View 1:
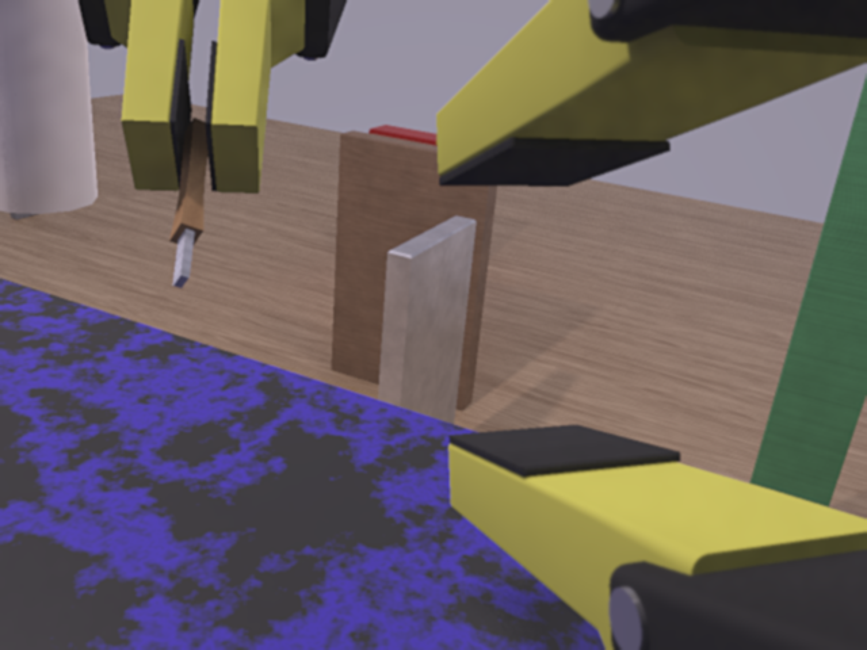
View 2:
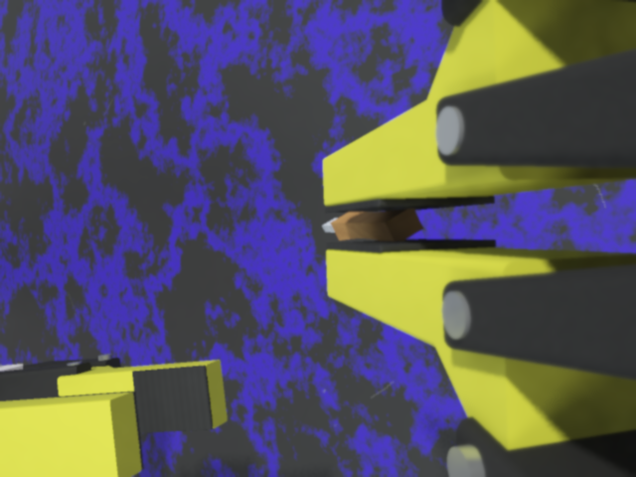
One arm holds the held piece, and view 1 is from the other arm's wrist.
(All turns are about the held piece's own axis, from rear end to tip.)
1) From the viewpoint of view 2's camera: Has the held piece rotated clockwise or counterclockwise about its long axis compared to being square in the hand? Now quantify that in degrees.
Counterclockwise, 26.6 deg

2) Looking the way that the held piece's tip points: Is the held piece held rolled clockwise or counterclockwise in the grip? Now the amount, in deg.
Counterclockwise, 26.6 deg
